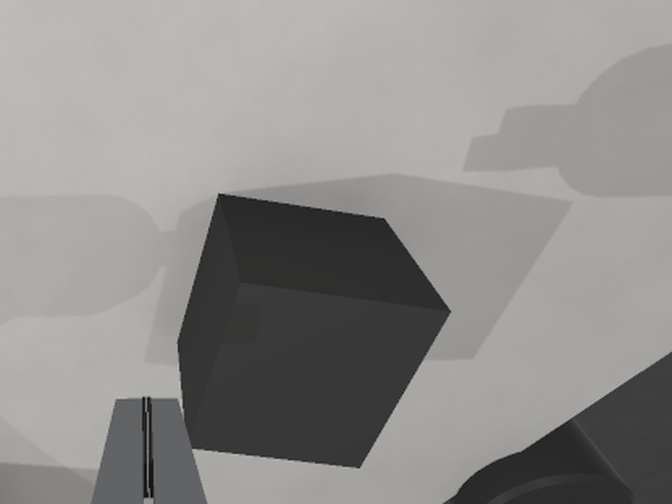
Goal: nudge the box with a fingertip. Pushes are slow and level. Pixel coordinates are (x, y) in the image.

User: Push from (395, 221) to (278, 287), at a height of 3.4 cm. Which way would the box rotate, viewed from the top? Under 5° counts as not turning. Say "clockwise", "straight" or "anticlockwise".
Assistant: anticlockwise
